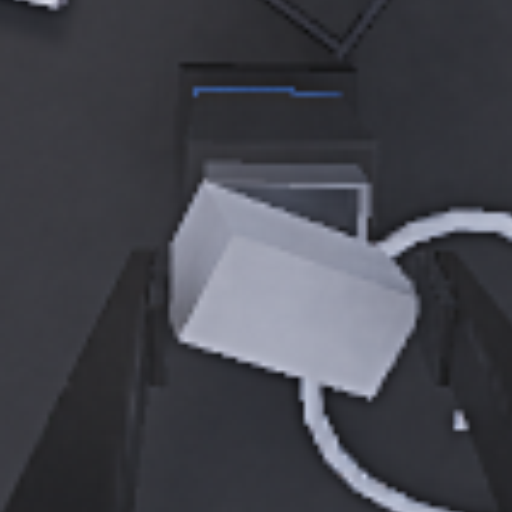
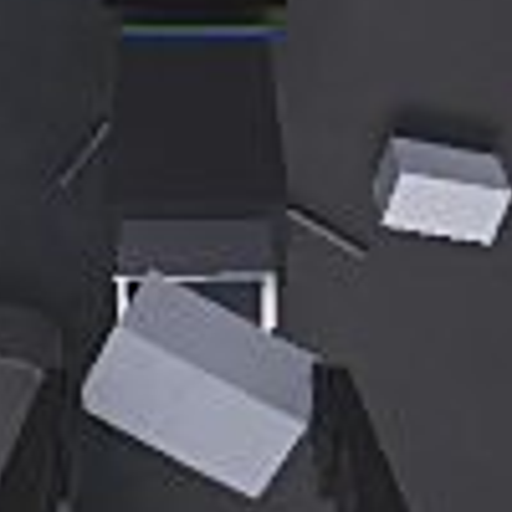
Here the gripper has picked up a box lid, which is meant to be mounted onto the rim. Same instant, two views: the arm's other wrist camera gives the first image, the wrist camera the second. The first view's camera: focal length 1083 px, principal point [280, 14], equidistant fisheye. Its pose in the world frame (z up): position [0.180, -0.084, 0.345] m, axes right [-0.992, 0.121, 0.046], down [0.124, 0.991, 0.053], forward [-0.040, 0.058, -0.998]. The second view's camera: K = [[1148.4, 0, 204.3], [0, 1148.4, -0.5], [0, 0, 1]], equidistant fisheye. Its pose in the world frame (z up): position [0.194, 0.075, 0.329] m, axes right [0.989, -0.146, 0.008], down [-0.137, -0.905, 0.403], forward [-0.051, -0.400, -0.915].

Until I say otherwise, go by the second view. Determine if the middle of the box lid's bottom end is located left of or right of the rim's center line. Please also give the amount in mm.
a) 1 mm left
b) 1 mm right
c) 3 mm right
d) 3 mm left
c
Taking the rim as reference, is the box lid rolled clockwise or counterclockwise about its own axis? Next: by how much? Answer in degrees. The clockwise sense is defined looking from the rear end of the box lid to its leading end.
Clockwise, 25°
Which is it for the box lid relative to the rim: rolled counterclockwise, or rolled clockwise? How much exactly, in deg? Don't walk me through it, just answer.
Clockwise, 25°
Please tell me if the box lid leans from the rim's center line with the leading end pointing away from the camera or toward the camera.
Away
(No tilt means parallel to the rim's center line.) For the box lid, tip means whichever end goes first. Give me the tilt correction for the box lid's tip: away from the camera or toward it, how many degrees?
Toward the camera, 10°
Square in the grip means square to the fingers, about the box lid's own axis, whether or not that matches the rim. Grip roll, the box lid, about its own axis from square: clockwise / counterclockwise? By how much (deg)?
Clockwise, 26°
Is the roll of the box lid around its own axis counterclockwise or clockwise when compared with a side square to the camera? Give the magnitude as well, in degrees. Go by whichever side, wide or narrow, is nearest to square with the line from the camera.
Clockwise, 6°
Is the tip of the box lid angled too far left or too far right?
Too far right
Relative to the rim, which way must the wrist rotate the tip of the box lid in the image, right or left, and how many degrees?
Left, 13 degrees
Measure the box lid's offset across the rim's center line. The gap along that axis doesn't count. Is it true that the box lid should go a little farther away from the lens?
Yes
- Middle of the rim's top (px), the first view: [286, 219]
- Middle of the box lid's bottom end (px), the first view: [270, 262]
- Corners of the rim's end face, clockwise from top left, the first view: [204, 181], [369, 183], [366, 256], [203, 255]
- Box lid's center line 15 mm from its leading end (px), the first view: [301, 312]
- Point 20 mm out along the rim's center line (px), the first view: [293, 254]
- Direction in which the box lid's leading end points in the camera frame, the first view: [-0.28, -0.23, 0.93]
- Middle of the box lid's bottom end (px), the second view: [215, 352]
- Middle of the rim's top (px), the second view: [195, 303]
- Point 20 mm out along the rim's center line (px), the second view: [195, 386]
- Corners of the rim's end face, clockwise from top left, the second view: [116, 275], [274, 274], [272, 330], [119, 331]
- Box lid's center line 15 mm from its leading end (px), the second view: [192, 405]
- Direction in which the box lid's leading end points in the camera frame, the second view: [0.23, -0.23, 0.95]
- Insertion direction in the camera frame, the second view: [-0.01, -0.40, 0.92]
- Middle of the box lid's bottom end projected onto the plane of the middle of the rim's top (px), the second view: [214, 291]
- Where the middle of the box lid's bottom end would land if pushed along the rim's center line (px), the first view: [266, 235]
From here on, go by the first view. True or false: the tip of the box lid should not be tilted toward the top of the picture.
True
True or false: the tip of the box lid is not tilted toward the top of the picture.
False
